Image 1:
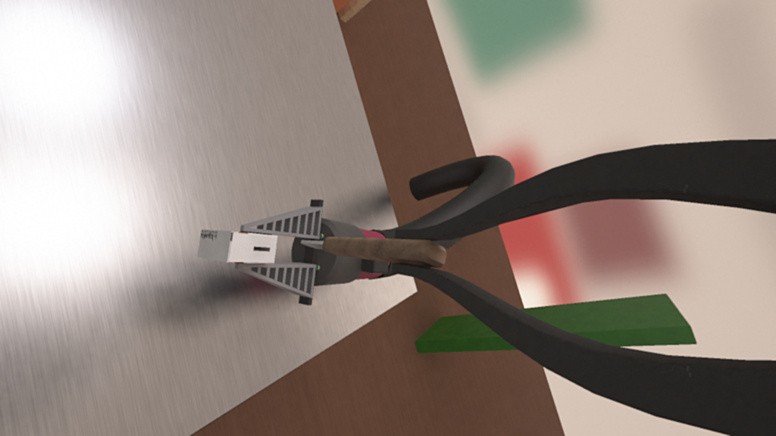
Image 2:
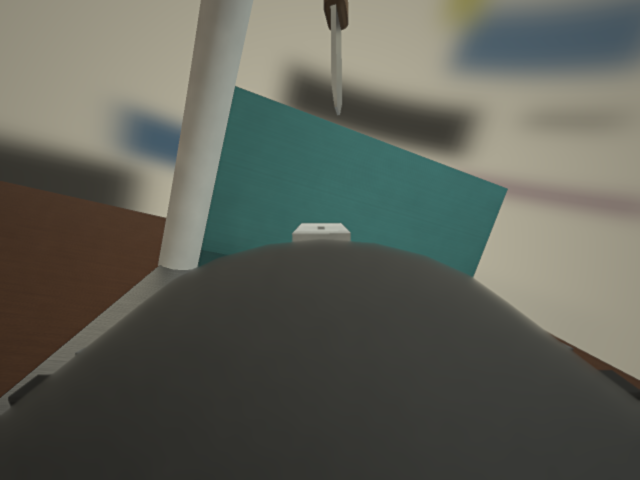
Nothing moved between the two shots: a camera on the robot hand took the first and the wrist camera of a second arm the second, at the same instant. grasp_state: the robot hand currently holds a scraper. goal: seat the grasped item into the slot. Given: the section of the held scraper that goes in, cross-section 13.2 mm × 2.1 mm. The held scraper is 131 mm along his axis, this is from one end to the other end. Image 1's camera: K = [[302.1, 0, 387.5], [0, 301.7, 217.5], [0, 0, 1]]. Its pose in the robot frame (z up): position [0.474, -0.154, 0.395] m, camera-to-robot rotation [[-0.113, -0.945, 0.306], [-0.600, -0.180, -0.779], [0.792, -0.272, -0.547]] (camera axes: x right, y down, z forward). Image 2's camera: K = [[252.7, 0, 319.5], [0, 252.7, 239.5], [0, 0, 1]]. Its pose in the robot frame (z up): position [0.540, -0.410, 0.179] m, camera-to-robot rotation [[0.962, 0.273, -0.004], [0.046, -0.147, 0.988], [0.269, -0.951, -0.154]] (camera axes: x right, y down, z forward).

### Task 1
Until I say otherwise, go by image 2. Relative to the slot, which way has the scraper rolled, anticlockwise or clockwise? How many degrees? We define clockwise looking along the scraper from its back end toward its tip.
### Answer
Clockwise, 15°
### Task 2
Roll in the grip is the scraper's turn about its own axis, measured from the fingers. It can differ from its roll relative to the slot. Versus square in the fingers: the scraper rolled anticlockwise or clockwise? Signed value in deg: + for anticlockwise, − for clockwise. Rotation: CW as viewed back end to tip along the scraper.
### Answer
-15
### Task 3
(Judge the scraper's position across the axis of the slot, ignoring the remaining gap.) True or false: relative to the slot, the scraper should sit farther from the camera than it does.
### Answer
True
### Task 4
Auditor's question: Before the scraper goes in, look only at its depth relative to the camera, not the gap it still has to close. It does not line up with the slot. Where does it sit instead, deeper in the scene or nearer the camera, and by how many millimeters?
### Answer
Nearer the camera, 4.4 mm
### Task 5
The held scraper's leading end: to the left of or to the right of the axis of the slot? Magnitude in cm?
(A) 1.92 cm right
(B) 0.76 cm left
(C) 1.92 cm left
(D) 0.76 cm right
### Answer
D
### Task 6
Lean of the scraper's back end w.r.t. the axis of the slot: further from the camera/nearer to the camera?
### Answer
Further
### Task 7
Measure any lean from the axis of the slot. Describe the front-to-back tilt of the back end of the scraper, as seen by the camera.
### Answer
Leaning away from the camera
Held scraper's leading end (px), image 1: (304, 244)
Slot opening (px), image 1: (261, 249)
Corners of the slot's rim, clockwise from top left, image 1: (253, 246), (270, 247), (269, 251), (253, 250)
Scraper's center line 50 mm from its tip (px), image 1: (338, 246)
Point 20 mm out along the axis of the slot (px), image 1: (275, 250)
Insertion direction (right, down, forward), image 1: [-0.79, -0.01, 0.61]
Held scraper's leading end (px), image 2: (337, 111)
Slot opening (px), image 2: (320, 227)
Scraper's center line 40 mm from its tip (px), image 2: (336, 23)
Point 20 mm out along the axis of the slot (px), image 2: (320, 184)
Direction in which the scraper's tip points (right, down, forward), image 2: [0.00, 1.00, -0.08]
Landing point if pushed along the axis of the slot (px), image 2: (337, 228)
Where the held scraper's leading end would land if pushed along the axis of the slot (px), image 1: (268, 240)
